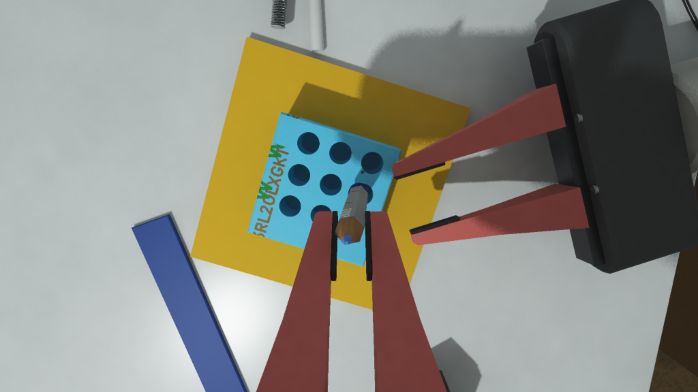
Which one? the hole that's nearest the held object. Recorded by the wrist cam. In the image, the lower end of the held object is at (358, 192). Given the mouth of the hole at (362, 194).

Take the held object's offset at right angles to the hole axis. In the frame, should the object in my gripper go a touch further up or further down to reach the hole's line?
down
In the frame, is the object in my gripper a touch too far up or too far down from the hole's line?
up
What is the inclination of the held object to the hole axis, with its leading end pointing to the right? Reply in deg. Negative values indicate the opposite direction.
3
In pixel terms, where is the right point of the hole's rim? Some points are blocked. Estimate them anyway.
(373, 194)
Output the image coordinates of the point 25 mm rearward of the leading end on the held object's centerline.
(356, 200)
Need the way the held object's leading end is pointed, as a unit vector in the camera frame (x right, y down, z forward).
[0.05, -0.16, 0.99]
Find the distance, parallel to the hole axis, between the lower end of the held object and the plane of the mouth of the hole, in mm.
Hard to tell when looking along the axis: roughly 0 to 14 mm. A side view would help.
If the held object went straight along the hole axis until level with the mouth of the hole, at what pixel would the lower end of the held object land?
(358, 190)
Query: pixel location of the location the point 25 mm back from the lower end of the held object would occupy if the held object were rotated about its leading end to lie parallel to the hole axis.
(359, 200)
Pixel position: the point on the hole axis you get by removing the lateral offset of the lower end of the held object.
(362, 196)
